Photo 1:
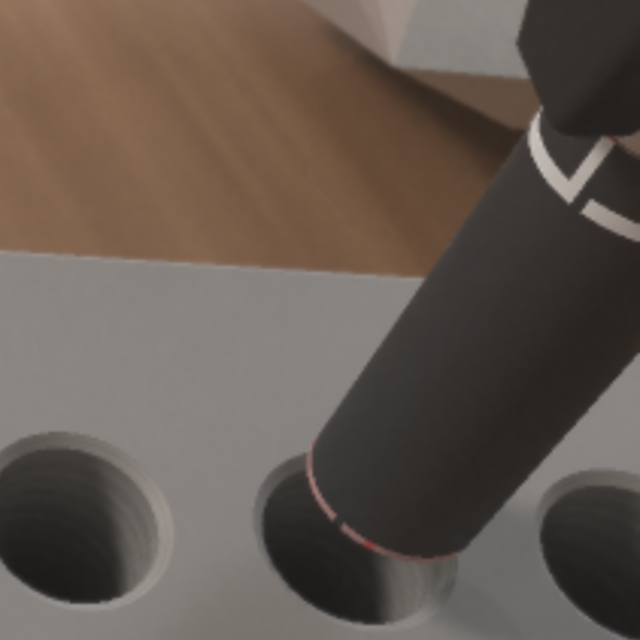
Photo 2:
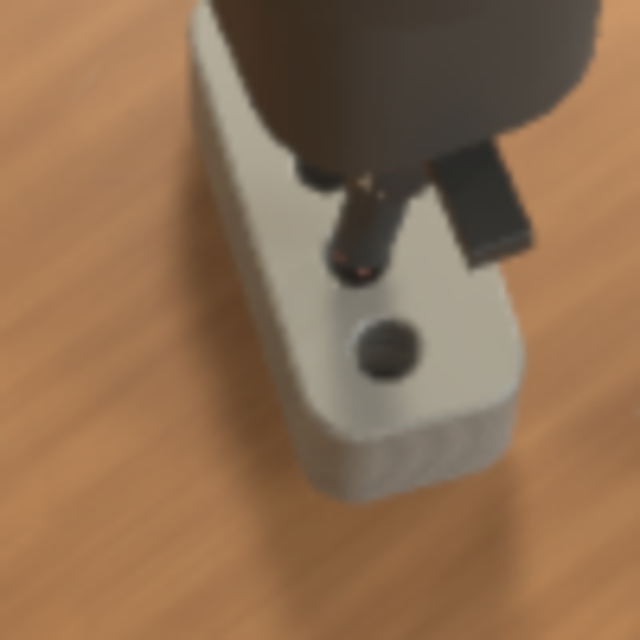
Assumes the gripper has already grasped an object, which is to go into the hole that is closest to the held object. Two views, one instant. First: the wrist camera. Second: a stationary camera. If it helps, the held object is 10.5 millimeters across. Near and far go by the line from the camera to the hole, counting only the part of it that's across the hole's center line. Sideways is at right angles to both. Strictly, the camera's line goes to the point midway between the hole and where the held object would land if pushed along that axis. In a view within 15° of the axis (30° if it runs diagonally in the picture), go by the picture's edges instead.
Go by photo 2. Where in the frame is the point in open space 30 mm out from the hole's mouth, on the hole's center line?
(363, 170)

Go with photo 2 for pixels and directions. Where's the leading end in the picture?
(362, 242)

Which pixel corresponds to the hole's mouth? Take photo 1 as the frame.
(354, 537)

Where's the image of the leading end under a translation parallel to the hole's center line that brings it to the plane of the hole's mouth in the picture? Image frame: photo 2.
(361, 256)

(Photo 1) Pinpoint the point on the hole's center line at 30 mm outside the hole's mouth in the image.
(575, 265)

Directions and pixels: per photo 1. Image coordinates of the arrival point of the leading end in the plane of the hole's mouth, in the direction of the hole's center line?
(359, 528)

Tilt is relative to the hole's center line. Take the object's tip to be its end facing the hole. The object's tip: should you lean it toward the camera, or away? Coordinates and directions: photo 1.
away

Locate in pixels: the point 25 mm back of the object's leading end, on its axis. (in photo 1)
(599, 222)

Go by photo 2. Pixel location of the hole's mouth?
(356, 254)

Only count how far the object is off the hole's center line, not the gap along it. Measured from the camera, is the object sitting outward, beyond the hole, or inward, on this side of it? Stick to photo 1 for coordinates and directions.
Outward

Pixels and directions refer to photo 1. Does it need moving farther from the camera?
No.

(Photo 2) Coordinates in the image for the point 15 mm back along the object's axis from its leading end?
(375, 203)

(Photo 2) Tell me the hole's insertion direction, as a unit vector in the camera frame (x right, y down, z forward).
[0.04, 0.28, 0.96]

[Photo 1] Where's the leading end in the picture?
(389, 491)

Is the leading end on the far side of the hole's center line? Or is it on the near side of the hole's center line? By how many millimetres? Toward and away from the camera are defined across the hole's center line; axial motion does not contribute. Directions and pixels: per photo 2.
near side, 0.2 mm
